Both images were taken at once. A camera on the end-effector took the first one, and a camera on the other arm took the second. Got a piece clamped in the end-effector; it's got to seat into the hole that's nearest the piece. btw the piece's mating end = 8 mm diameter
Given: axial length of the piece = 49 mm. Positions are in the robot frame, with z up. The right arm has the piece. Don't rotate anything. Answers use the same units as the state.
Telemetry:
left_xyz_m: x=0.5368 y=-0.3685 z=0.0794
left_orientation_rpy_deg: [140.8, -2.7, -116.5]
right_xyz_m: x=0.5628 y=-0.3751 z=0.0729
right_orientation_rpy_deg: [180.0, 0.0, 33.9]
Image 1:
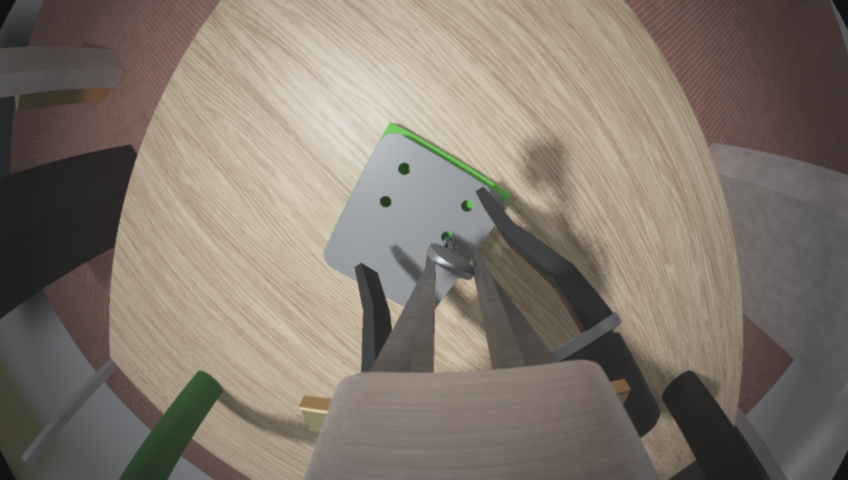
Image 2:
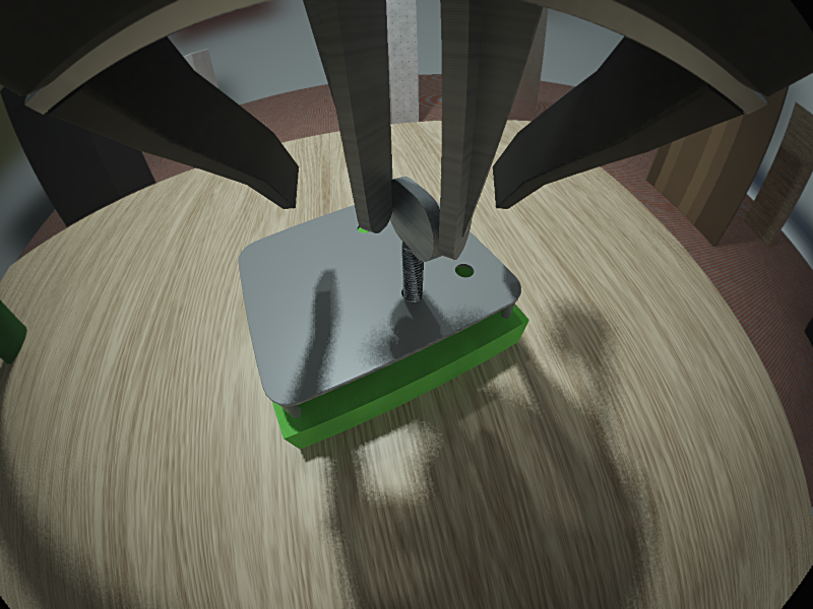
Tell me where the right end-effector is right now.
x=0.5628 y=-0.3751 z=0.0729
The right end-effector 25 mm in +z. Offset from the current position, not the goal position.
x=0.0000 y=0.0000 z=0.0250
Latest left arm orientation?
[140.8, -2.7, -116.5]
